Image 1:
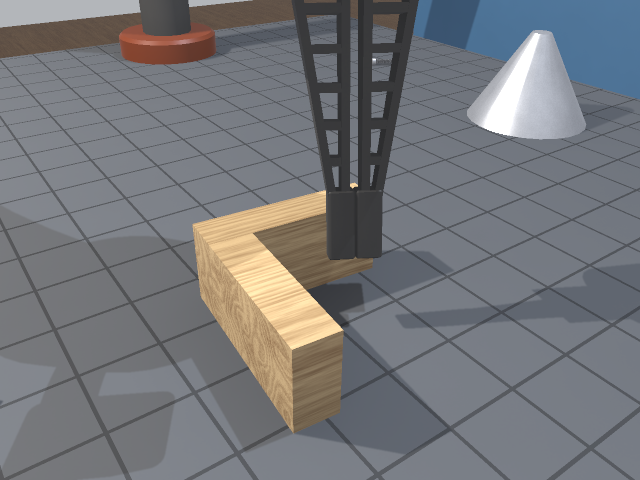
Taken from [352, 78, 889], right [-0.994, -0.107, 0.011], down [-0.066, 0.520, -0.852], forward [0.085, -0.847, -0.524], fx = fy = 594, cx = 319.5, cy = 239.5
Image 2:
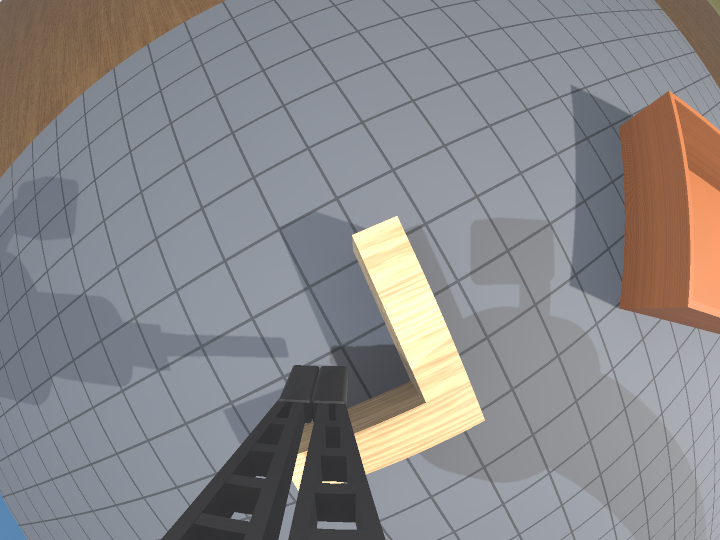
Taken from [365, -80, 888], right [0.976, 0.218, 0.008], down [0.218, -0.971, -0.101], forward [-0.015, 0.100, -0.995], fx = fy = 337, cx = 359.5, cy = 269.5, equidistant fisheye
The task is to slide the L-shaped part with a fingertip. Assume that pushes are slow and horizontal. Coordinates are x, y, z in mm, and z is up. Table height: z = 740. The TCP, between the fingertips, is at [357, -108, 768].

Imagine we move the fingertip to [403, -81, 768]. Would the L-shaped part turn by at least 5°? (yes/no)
yes

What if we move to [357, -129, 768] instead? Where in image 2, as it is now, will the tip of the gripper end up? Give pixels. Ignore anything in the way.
[309, 427]
